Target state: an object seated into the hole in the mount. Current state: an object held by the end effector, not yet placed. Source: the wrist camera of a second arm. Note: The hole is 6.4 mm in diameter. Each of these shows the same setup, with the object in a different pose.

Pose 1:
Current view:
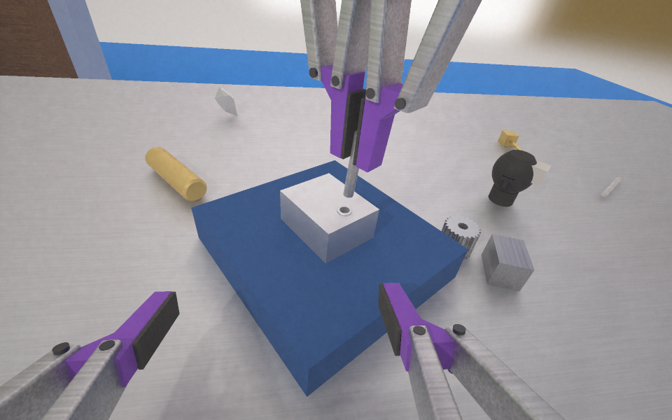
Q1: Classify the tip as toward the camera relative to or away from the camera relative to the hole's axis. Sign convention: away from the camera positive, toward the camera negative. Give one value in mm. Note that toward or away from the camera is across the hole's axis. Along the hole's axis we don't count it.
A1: -0.8
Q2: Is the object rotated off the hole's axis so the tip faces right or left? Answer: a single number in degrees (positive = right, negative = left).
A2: -3
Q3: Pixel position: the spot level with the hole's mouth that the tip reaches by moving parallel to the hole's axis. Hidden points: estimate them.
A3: (346, 210)

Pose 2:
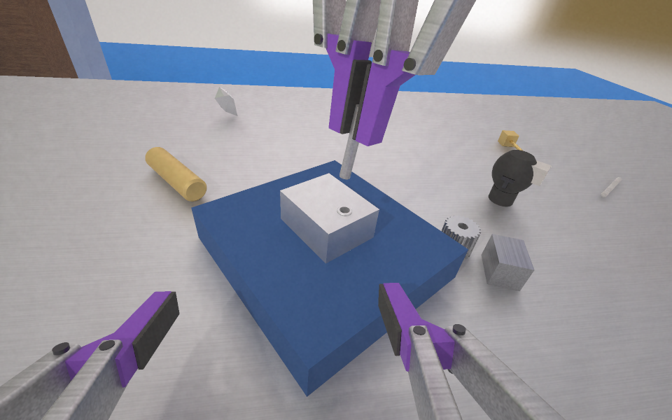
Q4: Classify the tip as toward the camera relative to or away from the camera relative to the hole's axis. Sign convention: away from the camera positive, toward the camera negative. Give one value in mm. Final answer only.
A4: -2.9
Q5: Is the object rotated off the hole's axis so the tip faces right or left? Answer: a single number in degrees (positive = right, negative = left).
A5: -7
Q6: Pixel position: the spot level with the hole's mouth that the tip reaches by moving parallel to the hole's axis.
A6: (340, 212)

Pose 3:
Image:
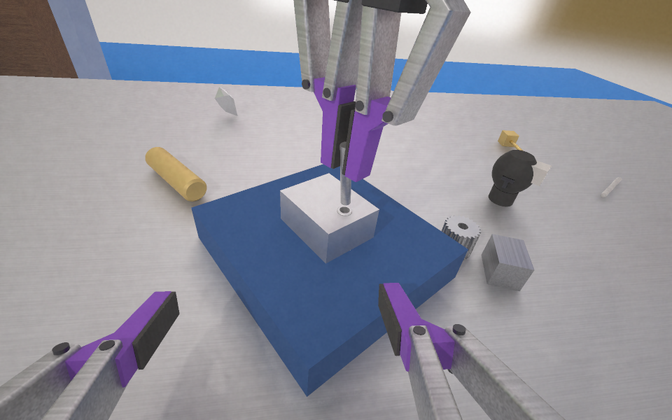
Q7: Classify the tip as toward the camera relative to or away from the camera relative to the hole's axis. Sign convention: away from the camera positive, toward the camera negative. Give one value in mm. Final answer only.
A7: 0.0
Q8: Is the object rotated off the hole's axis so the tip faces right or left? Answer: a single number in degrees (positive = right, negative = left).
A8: +5
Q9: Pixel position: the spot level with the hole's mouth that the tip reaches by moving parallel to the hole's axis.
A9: (344, 210)

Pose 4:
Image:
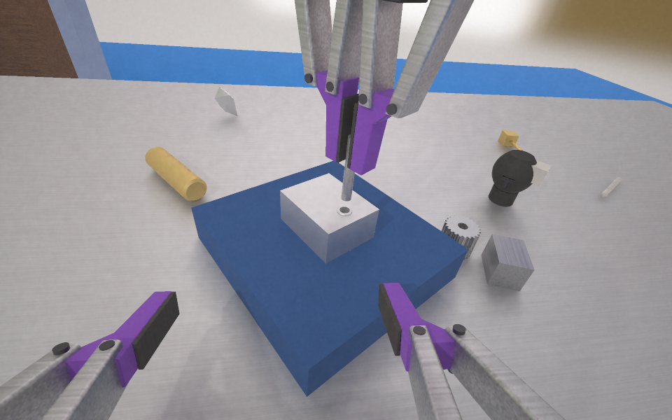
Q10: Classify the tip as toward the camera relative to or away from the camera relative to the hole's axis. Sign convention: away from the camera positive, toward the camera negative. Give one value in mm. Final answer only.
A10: 0.0
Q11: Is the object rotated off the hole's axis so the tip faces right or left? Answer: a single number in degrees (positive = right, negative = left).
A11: 0
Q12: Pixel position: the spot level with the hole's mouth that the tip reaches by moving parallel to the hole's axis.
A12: (344, 209)

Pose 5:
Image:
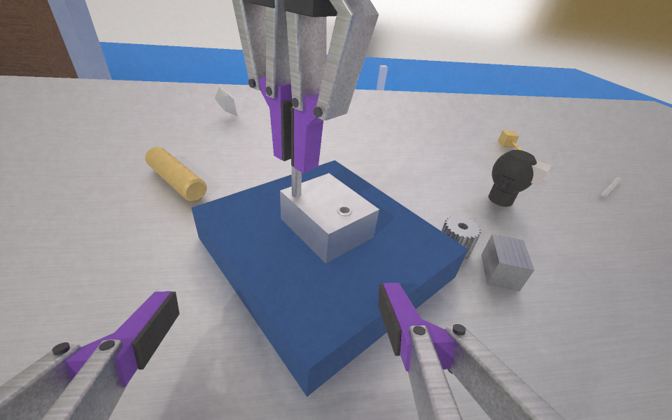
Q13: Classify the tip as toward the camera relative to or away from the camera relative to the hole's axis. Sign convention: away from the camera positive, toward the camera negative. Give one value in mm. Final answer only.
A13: +11.6
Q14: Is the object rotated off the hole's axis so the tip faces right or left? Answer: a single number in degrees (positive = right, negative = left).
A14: 0
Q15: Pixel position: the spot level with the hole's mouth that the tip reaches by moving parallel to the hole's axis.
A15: (296, 195)
